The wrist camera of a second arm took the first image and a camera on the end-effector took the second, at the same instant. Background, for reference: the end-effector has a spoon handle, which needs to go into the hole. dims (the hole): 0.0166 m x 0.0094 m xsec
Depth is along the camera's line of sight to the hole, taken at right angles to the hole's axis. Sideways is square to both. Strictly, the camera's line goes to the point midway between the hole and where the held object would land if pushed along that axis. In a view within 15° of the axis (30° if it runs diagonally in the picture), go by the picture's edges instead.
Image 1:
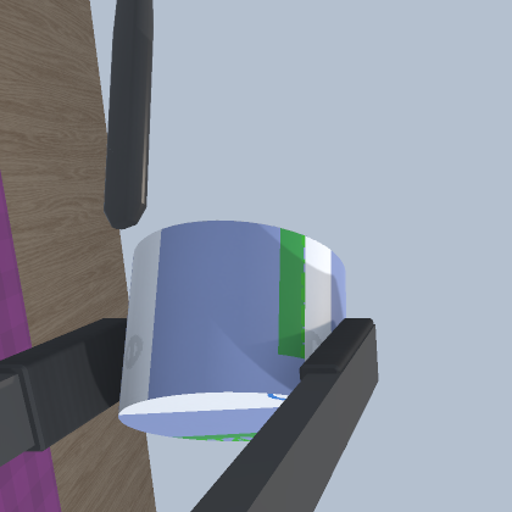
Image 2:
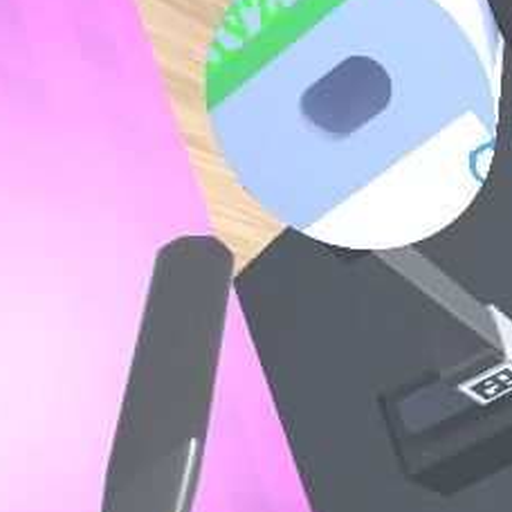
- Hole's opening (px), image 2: [345, 99]

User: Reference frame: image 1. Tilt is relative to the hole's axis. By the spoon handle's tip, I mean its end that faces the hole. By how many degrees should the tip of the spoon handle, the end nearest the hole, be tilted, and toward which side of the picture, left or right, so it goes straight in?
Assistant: 1.9° to the left

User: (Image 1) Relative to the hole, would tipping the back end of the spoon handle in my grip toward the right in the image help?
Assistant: Yes
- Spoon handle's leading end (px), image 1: [124, 224]
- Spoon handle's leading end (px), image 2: [198, 244]
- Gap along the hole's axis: 14 mm
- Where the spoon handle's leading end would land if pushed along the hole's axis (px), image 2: [215, 202]
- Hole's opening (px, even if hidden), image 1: [252, 275]
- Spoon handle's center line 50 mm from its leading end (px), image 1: [132, 39]
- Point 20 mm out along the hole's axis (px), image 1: [254, 202]
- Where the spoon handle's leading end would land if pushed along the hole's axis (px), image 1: [118, 278]

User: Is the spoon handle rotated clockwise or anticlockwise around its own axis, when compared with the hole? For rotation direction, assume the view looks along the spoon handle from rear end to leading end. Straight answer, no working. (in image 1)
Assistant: Clockwise
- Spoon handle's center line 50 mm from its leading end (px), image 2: [156, 461]

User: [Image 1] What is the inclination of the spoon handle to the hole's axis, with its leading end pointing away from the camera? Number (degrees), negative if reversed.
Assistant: 6.5

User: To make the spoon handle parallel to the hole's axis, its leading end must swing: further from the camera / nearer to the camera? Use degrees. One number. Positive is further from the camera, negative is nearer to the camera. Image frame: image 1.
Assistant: -6.5

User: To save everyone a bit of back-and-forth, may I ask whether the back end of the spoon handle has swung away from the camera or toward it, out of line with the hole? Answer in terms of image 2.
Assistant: Away

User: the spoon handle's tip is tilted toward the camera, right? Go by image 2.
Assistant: yes
